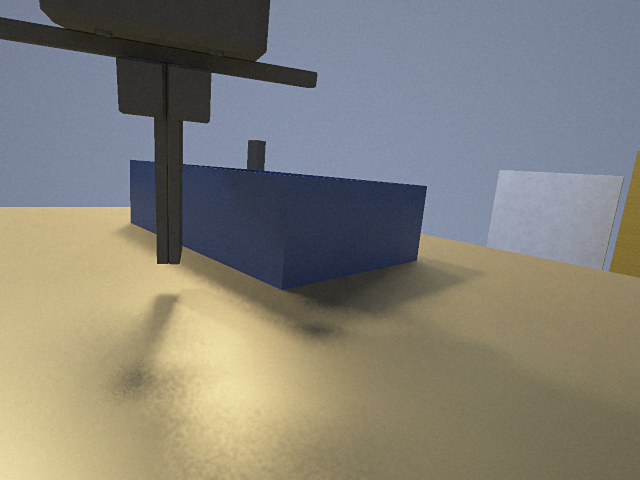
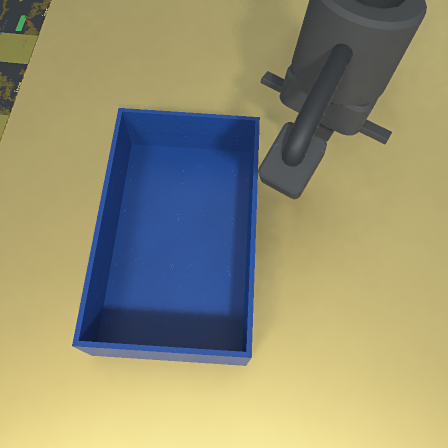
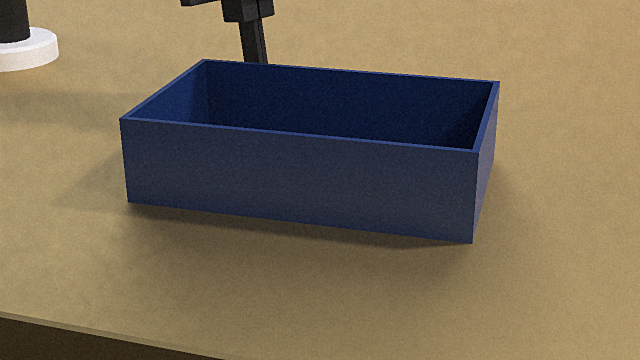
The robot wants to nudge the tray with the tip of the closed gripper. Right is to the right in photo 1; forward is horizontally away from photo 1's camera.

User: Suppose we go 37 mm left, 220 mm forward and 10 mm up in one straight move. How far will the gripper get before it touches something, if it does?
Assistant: About 61 mm
